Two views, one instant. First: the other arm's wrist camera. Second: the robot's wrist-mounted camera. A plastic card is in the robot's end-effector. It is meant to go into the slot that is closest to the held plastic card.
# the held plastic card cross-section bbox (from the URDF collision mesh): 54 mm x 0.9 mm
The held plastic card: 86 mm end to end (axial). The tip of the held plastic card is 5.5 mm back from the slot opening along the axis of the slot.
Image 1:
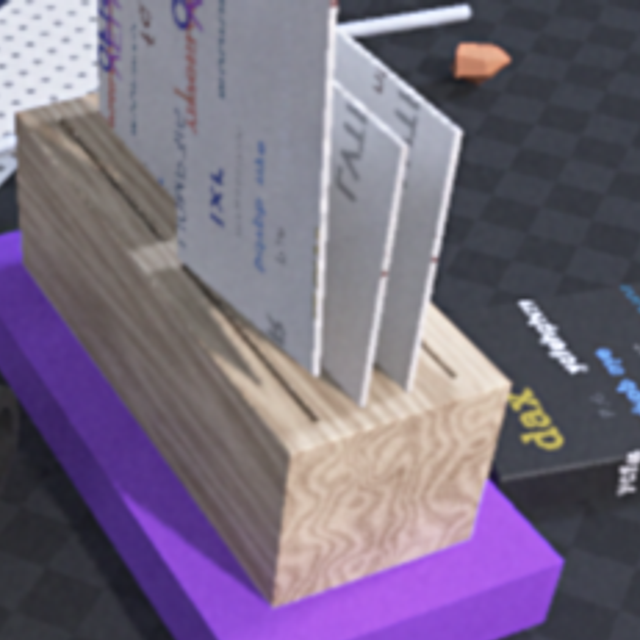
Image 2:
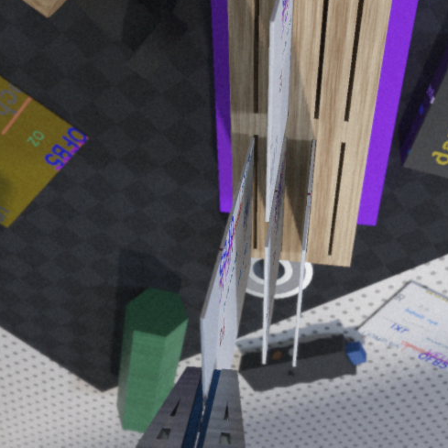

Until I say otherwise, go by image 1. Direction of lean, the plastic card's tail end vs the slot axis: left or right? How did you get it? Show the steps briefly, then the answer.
Tip at [243, 313]
50 mm back along its center line: [245, 40]
If it were straight, that would be at [263, 58]
The difference has a component of 19.2 px left
At about 6.07 px/mm, that's 19.2 / 6.07 = 3.2 mm
Its tail end leans asin(3.2 / 50) = 4° that way, so its tip points right
=> Left
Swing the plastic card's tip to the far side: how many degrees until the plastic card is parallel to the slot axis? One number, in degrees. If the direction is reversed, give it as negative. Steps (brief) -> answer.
If it were straight, the plastic card would be seen about 54° from end-on
It's seen about 62° from end-on
Its tail end leans 62 - 54 = 8° to the far side, so its tip points to the near side
=> 8
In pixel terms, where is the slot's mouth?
[245, 337]
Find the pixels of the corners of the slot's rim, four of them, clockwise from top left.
[181, 266], [187, 264], [317, 417], [310, 419]
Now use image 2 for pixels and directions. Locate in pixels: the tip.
[251, 205]
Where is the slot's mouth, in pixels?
[255, 196]
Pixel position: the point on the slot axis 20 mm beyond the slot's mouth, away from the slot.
[247, 234]
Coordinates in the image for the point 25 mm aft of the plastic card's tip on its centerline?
[241, 246]
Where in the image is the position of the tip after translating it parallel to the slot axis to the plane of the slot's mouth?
[253, 195]
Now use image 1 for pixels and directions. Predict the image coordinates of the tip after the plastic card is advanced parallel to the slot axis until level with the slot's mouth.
[241, 337]
